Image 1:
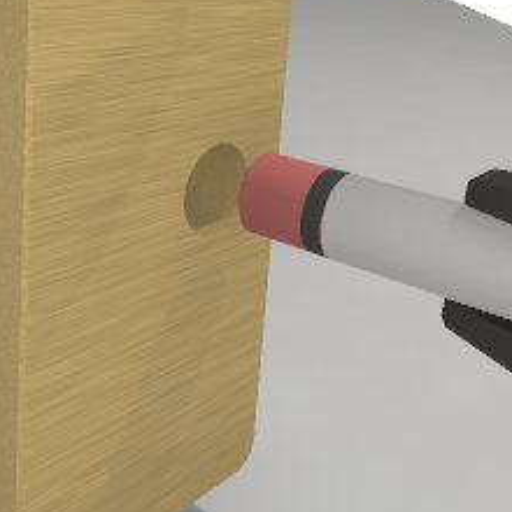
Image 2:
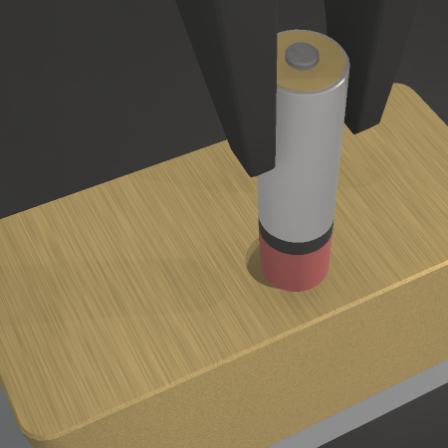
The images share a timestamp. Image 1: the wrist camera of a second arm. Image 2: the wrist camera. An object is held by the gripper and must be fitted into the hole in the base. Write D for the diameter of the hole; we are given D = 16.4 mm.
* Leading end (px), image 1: [260, 191]
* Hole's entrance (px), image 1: [216, 189]
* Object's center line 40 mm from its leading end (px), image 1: [488, 260]
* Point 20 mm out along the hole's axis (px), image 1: [312, 223]
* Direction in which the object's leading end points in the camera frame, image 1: [-0.79, -0.17, 0.59]
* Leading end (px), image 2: [294, 264]
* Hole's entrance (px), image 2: [283, 258]
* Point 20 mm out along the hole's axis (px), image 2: [280, 190]
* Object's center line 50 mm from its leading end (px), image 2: [301, 59]
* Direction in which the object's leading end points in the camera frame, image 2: [-0.07, 0.46, 0.88]
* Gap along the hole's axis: 4.9 mm
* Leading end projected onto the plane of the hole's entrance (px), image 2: [294, 279]
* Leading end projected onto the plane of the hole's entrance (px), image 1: [239, 184]
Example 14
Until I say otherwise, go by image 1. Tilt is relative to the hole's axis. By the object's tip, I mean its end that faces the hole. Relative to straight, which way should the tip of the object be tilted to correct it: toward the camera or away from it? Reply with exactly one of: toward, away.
away
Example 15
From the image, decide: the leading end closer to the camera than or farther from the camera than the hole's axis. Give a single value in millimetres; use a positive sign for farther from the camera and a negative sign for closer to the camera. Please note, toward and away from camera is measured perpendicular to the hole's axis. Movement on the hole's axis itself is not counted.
5.7
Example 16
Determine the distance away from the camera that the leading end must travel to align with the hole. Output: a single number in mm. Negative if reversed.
-5.7
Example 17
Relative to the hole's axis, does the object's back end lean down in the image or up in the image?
Up
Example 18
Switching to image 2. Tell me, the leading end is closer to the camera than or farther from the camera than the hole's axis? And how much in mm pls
Closer, 5.6 mm
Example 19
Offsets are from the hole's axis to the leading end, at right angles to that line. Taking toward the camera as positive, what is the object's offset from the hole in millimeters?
5.6 mm
